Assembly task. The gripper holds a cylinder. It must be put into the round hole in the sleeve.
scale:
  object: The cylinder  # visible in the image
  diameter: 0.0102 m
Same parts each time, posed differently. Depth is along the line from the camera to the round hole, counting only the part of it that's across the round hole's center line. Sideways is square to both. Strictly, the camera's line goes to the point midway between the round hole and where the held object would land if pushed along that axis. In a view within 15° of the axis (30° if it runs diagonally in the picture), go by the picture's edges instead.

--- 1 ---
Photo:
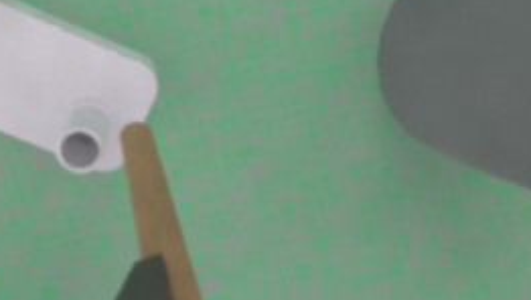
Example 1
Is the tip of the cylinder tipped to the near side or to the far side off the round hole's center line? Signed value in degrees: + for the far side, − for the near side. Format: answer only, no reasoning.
-4
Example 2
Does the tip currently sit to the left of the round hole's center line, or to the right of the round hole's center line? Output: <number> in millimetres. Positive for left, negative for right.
-16.3
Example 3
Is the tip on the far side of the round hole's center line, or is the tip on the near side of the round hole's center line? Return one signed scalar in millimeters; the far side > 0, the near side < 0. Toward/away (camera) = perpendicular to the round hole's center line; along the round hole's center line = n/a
-12.7
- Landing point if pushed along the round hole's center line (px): x=137, y=126
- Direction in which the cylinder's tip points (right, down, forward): [-0.13, -0.34, 0.93]

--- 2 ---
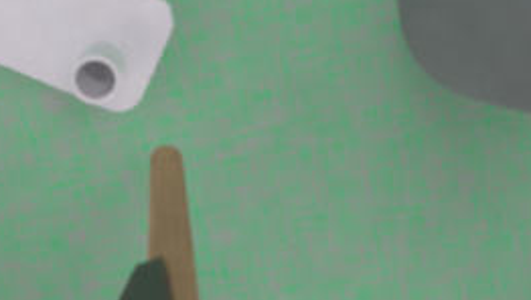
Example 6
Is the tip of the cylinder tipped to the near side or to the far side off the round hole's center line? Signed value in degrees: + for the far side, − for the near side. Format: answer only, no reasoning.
0
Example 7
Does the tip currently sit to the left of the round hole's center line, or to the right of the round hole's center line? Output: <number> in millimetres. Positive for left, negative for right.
-25.6
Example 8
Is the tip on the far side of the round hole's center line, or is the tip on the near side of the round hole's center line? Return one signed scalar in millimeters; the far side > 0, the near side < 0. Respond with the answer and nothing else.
20.0
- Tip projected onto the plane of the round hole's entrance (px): x=165, y=149
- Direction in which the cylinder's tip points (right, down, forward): [0.01, -0.24, 0.97]

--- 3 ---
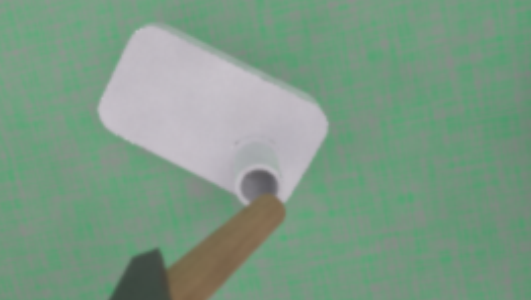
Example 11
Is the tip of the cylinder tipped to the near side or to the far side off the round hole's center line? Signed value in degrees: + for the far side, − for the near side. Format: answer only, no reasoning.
11
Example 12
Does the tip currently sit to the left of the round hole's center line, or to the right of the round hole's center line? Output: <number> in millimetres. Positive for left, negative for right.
-1.8
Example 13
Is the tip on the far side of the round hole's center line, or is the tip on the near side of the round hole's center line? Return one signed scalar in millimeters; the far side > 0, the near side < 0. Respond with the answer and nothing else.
-0.8
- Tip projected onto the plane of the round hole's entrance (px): x=264, y=184
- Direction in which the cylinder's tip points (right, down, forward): [0.48, -0.05, 0.88]

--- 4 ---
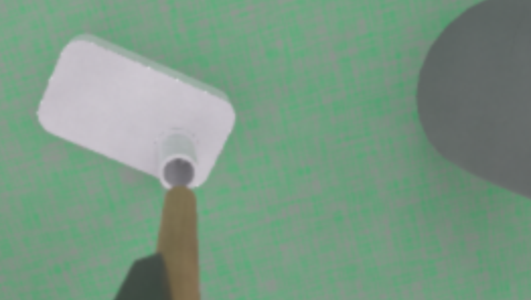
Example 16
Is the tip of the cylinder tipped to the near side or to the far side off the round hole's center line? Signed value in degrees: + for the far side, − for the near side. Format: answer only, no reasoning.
11
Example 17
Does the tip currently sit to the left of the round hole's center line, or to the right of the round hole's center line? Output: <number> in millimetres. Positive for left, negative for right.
0.3
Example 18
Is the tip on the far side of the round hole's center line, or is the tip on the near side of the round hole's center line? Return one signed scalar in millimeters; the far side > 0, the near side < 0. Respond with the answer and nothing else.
-11.3
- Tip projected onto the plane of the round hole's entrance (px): x=175, y=146
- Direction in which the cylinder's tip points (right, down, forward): [0.07, -0.06, 1.00]

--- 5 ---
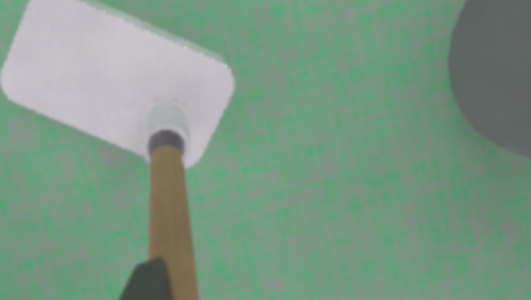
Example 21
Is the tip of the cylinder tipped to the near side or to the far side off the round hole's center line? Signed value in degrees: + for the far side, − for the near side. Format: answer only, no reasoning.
0
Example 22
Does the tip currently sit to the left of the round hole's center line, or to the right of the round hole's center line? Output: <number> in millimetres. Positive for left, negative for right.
0.0
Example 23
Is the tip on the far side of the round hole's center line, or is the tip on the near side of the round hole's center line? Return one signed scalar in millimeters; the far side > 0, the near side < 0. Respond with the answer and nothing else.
0.0
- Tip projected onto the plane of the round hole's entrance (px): x=166, y=147
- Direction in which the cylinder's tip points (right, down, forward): [0.01, -0.24, 0.97]

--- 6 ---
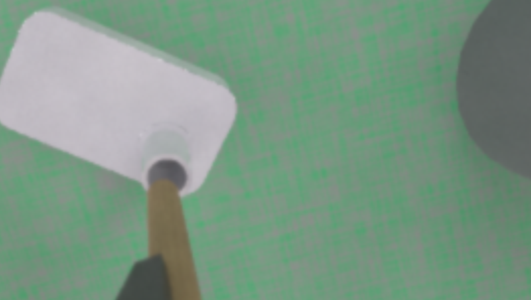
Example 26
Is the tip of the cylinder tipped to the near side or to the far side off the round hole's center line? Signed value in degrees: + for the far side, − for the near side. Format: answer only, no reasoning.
9
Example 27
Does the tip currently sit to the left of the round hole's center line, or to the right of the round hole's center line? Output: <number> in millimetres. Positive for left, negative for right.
1.6
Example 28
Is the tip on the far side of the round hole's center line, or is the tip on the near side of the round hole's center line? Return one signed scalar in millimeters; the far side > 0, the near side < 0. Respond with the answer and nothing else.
5.0
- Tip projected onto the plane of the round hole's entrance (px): x=162, y=192
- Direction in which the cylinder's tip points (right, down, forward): [-0.01, -0.08, 1.00]

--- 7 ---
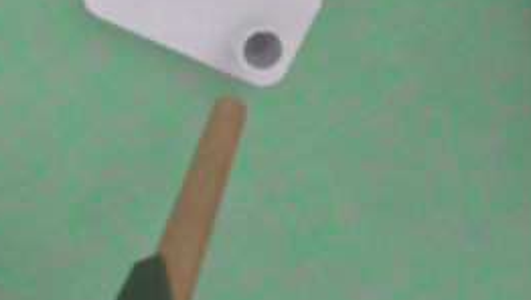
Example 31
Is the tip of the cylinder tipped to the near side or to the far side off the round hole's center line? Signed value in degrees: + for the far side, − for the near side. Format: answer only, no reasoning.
-5
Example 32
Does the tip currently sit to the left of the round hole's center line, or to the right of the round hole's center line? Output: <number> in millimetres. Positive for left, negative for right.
18.1
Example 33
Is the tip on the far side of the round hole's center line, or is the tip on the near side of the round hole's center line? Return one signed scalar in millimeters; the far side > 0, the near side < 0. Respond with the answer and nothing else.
4.9
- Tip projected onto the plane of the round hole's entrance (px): x=222, y=91
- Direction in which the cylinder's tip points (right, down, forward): [0.30, -0.48, 0.82]

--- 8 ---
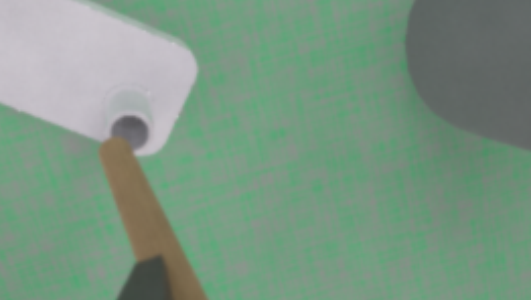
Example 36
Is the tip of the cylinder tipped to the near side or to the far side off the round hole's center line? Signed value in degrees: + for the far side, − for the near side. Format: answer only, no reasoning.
-2
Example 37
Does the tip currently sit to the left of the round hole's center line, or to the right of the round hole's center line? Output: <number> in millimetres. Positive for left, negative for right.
4.8
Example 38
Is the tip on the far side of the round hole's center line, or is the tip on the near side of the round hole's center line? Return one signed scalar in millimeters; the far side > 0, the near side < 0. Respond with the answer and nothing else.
1.8
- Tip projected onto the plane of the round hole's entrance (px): x=115, y=139
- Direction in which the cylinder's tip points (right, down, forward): [-0.23, -0.28, 0.93]
